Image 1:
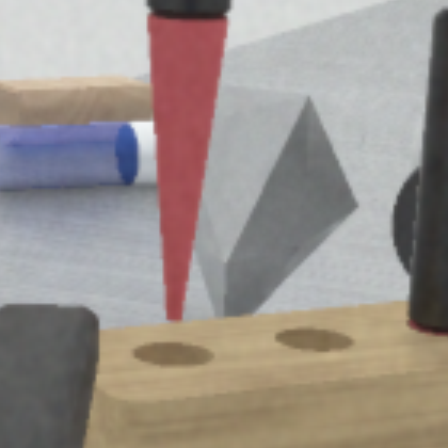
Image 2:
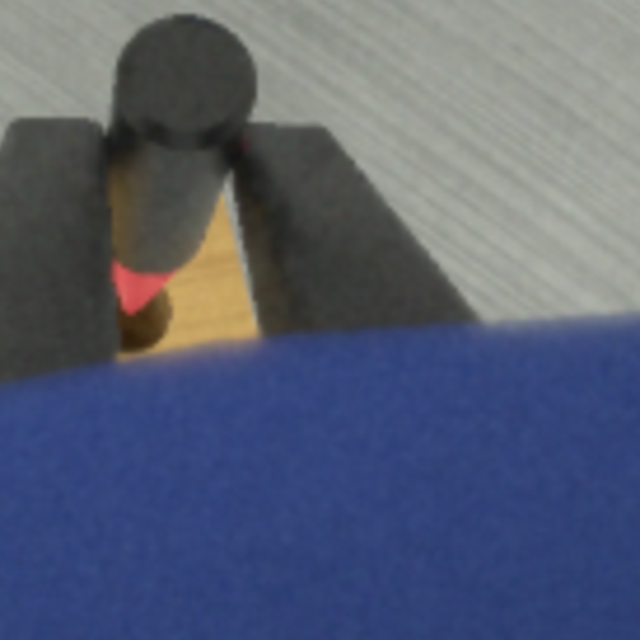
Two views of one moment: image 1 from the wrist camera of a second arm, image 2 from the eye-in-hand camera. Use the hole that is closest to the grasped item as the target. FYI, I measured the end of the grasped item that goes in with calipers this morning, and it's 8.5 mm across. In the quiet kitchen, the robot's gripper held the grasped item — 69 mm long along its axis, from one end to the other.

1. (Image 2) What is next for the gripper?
It's lined up and straight, so guide it straight in.
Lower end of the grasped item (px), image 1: (174,319)
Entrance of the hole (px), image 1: (173,354)
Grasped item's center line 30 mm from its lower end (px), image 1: (187,37)
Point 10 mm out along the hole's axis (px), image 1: (177,264)
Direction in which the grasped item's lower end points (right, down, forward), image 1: [-0.04, 0.96, 0.29]
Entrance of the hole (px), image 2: (129,311)
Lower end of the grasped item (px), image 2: (131,304)
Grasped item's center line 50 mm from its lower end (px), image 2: (166,163)
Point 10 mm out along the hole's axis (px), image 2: (134,291)
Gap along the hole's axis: 4 mm
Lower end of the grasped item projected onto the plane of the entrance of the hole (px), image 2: (129,312)
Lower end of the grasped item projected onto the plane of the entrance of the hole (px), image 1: (172,354)
